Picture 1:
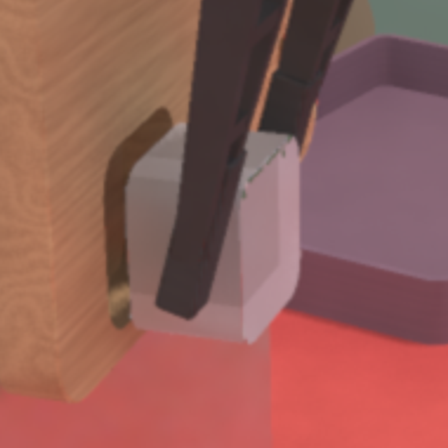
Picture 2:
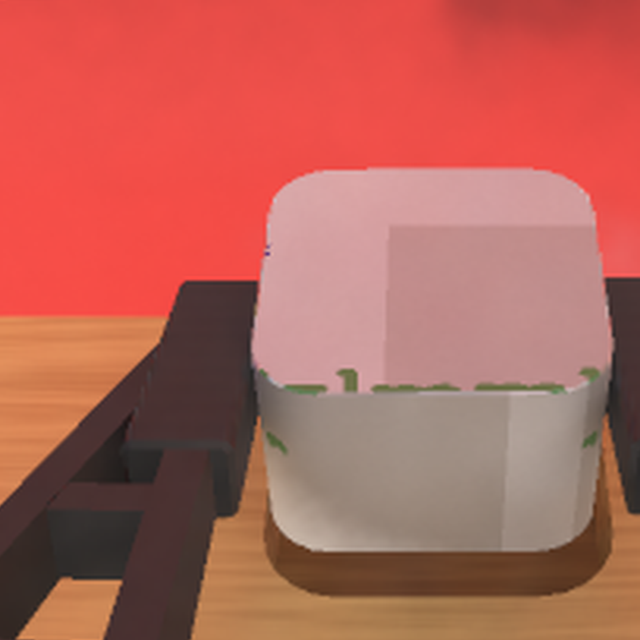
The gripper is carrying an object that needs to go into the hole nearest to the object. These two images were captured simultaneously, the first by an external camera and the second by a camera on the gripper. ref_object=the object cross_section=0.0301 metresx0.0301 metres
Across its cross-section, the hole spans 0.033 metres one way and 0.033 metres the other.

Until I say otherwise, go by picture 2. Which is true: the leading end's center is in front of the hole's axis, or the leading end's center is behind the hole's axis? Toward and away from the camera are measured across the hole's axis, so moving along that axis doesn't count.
behind
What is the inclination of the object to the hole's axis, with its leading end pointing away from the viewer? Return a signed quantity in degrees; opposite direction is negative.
0.1
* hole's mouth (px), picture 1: (141, 217)
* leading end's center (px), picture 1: (159, 225)
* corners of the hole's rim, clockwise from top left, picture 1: (100, 161), (172, 94), (178, 269), (110, 343)
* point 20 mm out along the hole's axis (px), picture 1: (250, 231)
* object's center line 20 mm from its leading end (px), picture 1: (268, 239)
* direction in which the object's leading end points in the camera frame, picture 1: [-0.95, -0.16, 0.27]
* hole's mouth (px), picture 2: (437, 461)
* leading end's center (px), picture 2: (432, 431)
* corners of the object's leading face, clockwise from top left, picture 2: (289, 326), (573, 325), (598, 551), (266, 552)
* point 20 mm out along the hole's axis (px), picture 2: (437, 310)
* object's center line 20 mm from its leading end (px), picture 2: (431, 274)
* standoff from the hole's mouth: 3.1 mm
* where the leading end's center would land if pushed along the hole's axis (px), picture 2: (432, 452)
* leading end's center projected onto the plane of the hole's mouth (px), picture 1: (143, 223)
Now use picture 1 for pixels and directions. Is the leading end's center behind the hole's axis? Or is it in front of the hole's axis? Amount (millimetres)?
behind, 1.0 mm
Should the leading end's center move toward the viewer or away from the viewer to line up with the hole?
toward
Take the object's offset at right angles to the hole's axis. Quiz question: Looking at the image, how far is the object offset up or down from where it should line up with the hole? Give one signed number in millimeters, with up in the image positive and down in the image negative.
-0.9 mm
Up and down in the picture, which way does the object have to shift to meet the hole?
Up
